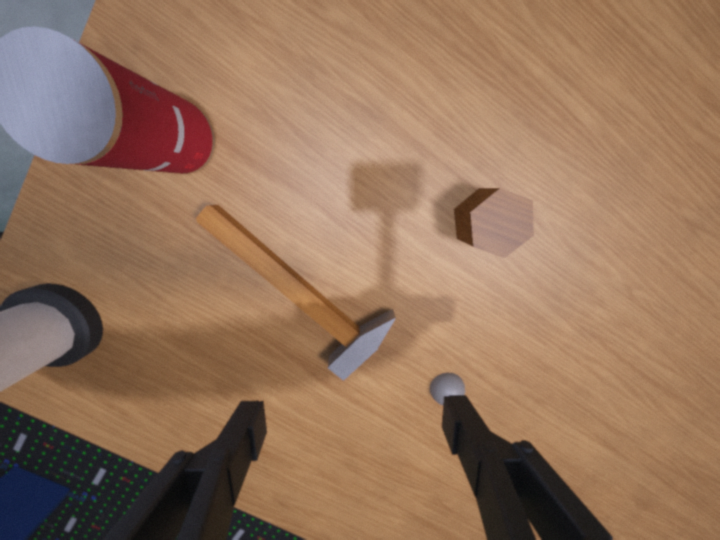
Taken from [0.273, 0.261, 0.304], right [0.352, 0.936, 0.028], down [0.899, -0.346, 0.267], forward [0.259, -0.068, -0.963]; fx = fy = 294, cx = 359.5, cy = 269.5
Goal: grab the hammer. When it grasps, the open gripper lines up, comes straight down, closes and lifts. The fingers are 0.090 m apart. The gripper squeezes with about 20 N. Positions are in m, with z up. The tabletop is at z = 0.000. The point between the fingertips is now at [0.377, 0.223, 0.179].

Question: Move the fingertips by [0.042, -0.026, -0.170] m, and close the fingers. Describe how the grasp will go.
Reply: It's held firmly, and lifts cleanly.
